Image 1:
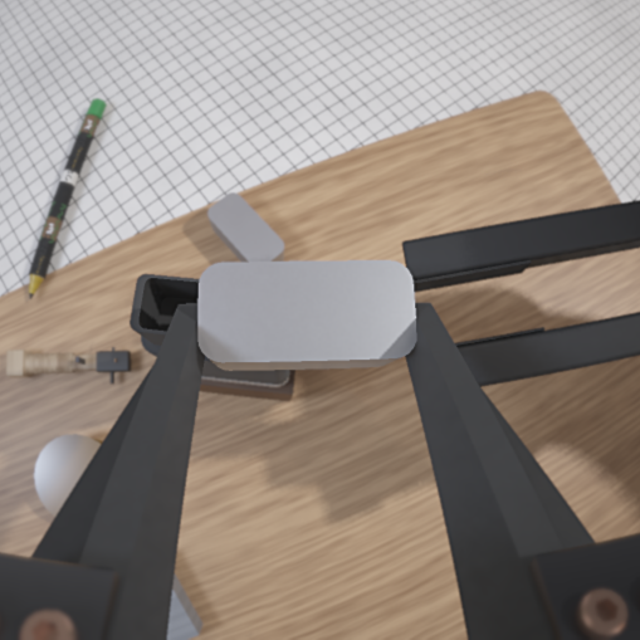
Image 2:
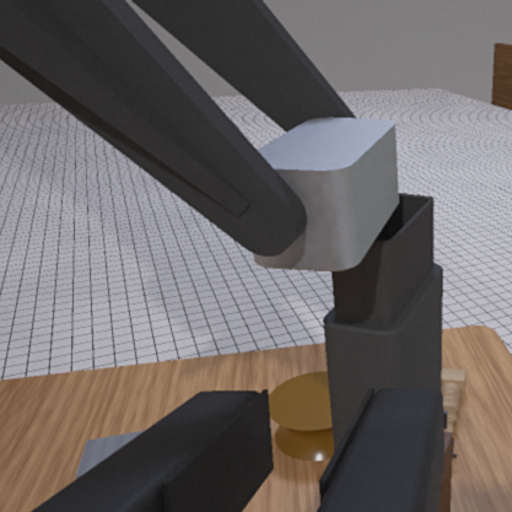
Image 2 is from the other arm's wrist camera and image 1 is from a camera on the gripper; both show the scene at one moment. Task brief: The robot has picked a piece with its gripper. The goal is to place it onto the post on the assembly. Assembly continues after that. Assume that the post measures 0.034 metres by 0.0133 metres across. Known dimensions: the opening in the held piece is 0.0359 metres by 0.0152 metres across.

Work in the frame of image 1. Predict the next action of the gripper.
Roll the piece 7° clockwise, as seen from its tail end. Shift the piece 20.4 mm left and 4.5 mm up in the image. Then slide it straight on.

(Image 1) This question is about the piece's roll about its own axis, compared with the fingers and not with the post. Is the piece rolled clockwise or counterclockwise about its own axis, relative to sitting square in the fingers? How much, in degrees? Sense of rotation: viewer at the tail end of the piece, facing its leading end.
Counterclockwise, 1°
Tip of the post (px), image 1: (207, 309)
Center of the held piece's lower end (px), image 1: (302, 326)
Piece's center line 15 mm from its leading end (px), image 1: (307, 311)
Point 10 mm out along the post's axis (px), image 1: (200, 297)
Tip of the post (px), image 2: (386, 215)
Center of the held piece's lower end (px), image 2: (335, 227)
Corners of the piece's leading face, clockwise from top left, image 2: (245, 267), (322, 194), (402, 198), (353, 273)
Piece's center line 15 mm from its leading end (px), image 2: (327, 148)
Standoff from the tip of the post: 4.0 mm
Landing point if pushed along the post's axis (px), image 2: (336, 247)
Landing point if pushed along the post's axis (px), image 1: (301, 329)
